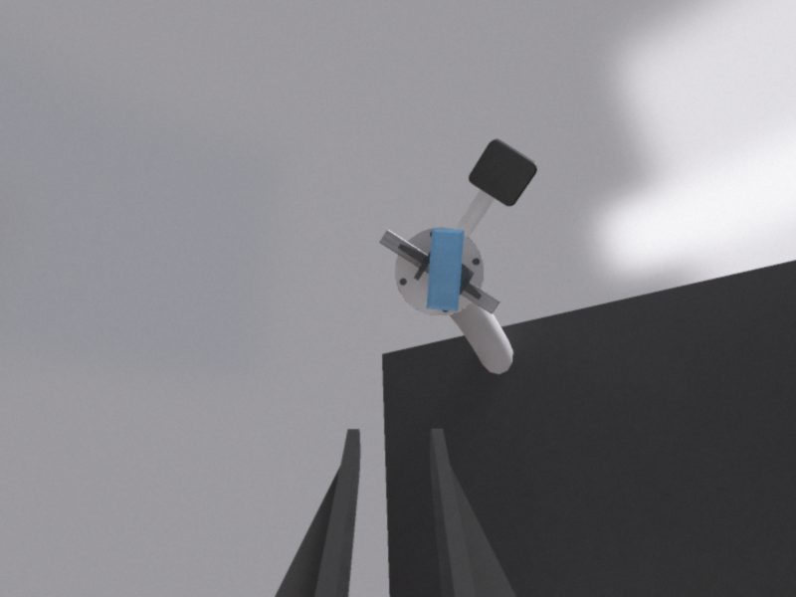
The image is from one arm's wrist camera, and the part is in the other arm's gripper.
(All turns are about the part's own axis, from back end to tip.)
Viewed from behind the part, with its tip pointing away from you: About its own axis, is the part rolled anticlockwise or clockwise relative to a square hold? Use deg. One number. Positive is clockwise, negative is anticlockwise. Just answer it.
28.7
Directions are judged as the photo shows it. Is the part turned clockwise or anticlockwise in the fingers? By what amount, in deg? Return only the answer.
28.7° anticlockwise
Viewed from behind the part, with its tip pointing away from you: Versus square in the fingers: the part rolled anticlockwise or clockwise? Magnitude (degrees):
28.7° clockwise
